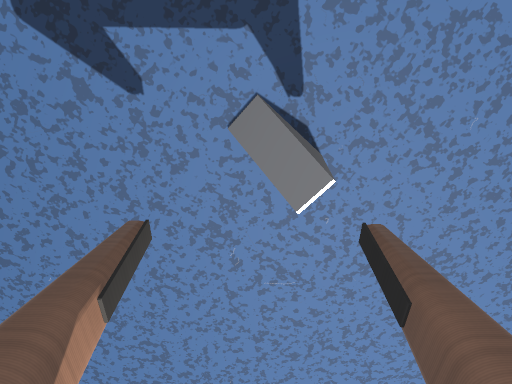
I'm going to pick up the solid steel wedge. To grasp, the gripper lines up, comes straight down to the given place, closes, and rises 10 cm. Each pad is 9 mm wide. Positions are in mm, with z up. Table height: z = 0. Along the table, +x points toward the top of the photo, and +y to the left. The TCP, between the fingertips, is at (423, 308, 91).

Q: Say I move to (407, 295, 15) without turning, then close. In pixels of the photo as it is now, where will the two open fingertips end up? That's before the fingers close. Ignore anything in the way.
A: (212, 183) and (341, 185)

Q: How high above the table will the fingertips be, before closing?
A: 15 mm

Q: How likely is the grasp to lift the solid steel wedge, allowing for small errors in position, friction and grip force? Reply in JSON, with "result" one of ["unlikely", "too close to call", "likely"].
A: {"result": "unlikely"}

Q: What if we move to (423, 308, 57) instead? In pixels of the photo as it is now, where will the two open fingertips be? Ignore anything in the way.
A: (172, 190) and (339, 192)

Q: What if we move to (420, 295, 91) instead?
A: (185, 236) and (392, 239)

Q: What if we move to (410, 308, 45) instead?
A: (181, 200) and (331, 203)

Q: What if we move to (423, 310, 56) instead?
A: (168, 189) and (335, 192)

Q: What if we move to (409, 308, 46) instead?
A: (180, 203) and (331, 206)

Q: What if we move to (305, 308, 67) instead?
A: (191, 361) and (320, 363)

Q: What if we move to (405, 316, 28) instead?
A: (174, 196) and (310, 198)
